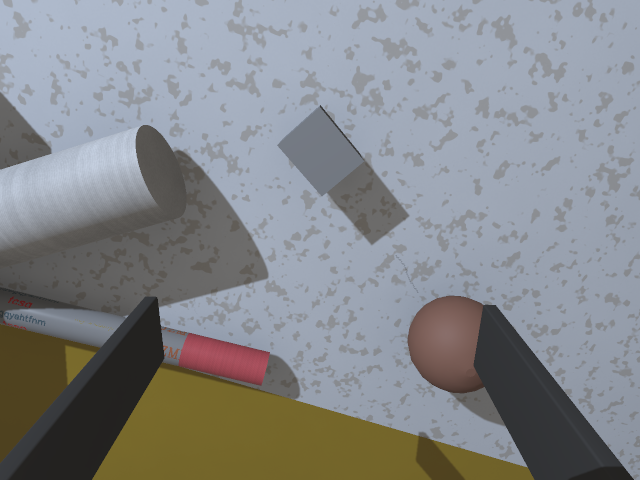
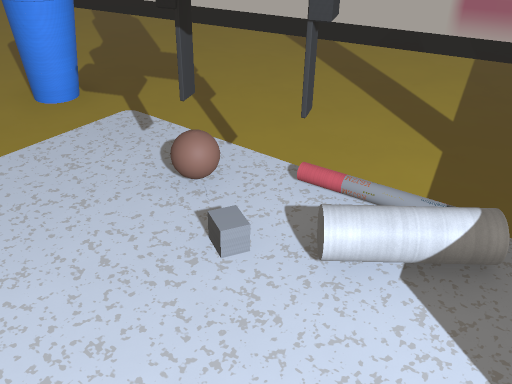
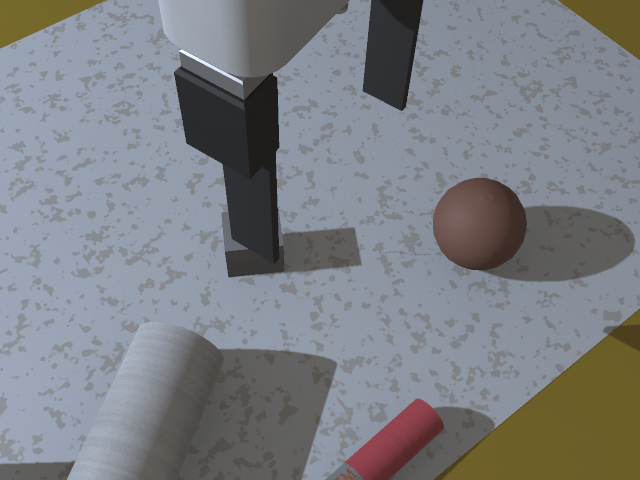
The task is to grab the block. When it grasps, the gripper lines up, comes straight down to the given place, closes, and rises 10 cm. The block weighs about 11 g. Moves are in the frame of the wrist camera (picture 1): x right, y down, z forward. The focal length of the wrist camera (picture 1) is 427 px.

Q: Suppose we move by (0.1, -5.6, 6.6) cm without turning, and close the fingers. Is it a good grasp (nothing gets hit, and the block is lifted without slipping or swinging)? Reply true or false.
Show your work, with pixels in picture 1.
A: Open fingertips: (223, 156) and (419, 160)
Their height above the table: 0.8 cm
Way in: clear.
The fingers overlap it by 1.4 cm from their tips.
Width at the pads: 3.2 cm
Once gripped, the pads press on it head-on.
Weight: about 11 g
Center of mass: (321, 149), 0.4 cm horizontally from the middle of where it's gripped
The pads can hold that.
Answer: true

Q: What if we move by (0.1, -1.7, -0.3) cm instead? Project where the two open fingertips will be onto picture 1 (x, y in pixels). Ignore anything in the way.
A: (161, 262) and (485, 270)

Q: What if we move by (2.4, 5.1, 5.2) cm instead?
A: (276, 434) and (490, 440)
